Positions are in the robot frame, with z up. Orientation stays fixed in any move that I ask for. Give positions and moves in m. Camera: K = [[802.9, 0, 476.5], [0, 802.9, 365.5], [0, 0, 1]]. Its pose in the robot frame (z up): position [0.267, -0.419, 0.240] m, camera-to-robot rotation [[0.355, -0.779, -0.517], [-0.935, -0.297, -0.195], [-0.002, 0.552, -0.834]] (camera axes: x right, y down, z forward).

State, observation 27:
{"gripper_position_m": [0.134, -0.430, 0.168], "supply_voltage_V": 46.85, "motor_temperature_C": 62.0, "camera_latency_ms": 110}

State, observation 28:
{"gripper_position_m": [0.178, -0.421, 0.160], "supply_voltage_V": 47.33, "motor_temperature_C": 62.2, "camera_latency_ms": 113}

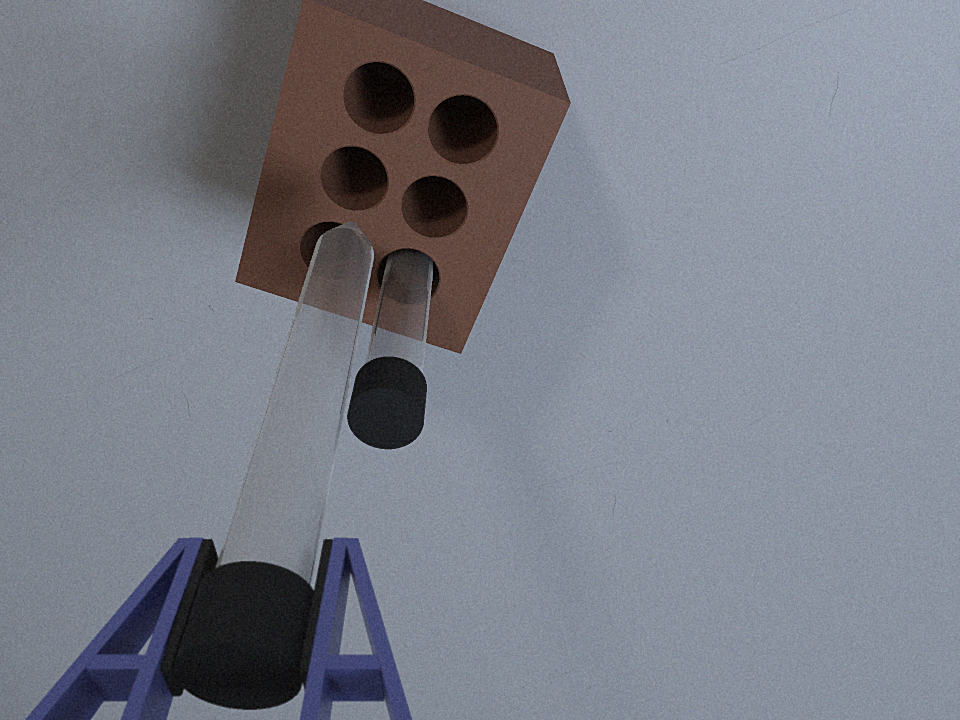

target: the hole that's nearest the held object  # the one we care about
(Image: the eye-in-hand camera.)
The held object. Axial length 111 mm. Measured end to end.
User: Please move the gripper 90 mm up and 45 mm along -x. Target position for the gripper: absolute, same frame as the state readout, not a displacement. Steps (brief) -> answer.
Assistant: Now at [0.178, -0.421, 0.160]
Move by [-0.045, 0.000, 0.090]
x: 0.178 - 0.045 = 0.133
y: -0.421 + 0.000 = -0.421
z: 0.160 + 0.090 = 0.250
=> [0.133, -0.421, 0.250]

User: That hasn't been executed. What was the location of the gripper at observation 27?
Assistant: [0.134, -0.430, 0.168]

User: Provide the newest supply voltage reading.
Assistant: 47.33 V

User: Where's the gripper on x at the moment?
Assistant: 0.178
